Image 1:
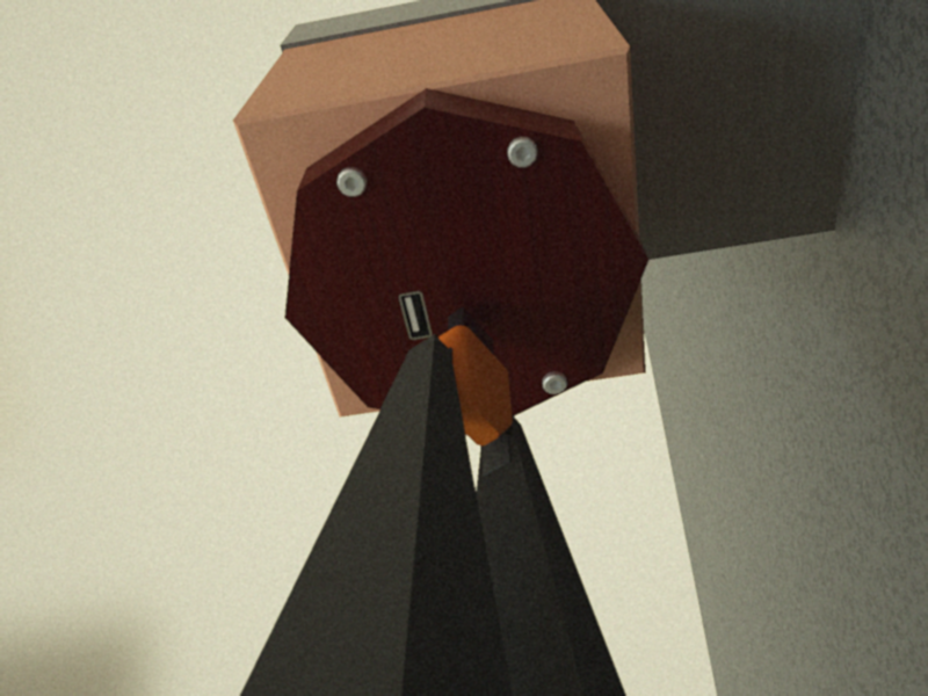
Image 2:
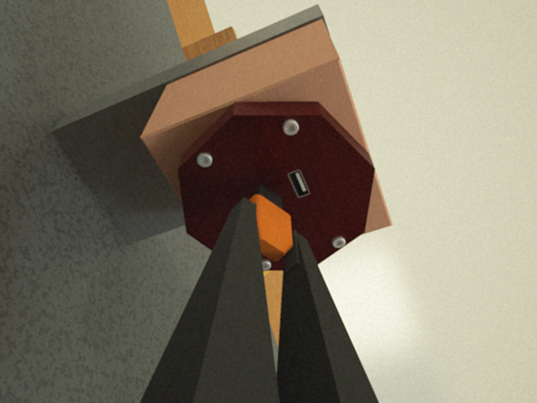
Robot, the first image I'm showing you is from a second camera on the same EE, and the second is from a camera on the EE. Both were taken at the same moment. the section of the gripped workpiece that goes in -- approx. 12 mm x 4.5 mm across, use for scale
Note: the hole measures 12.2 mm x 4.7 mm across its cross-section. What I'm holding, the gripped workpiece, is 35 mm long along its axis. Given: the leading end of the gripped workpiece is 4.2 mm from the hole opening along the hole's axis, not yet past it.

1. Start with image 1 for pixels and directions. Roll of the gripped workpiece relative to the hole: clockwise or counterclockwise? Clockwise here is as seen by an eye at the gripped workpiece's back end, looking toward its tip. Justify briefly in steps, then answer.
Across its tip, its midline runs from [463, 332] to [478, 323]
Matched to the hole, that would run from [461, 329] to [480, 326]
So it's rolled about 27° counterclockwise
Answer: counterclockwise

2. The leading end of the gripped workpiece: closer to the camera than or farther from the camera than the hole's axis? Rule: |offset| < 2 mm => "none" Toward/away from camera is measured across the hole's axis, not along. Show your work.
Image 1: tip at [471, 327], hole at [415, 316]
Image 2: tip at [267, 193], hole at [299, 183]
Let g be the gap along the axis, d the offset away from image 1's camera, and s the offset to the right in image 1
s ≈ 13.3 mm
In image 1 it looks 1.7 mm out along the axis: 0.54 g + 0.84 d - 0.06 s = 1.7
In image 2 it looks 2.5 mm out along the axis: 0.55 g - 0.84 d + 0.03 s = 2.5
Solving: g = 4.2 mm, d = 0.3 mm
Answer: none
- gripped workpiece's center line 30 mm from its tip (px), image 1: [473, 409]
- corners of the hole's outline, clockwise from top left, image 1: [400, 296], [419, 292], [430, 335], [411, 338]
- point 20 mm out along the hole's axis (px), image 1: [411, 365]
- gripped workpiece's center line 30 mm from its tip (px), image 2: [268, 241]
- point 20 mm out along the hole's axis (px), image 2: [302, 212]
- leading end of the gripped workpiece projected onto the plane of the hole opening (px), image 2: [267, 188]
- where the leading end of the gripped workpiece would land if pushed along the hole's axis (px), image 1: [470, 318]

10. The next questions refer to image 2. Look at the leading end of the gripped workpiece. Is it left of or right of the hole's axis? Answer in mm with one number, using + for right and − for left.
-13.2

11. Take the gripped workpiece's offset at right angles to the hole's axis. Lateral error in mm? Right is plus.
-13.2 mm
